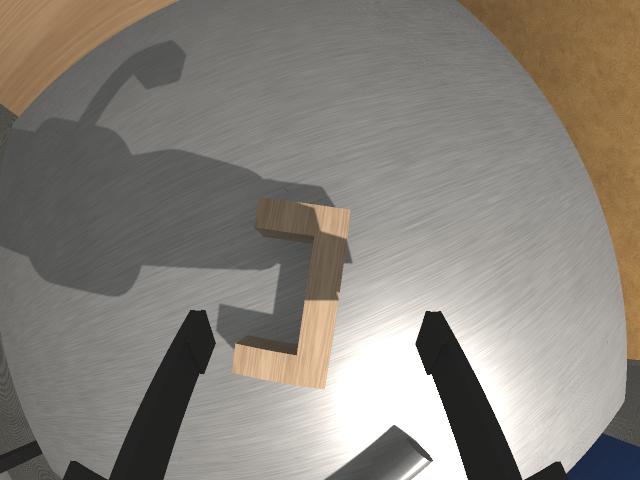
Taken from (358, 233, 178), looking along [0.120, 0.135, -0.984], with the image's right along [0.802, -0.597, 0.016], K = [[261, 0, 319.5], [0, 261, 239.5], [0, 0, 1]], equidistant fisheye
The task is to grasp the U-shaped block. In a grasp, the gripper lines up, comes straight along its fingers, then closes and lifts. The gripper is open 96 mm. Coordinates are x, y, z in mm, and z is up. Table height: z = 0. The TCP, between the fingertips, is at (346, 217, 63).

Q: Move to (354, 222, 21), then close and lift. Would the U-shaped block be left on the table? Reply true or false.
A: false
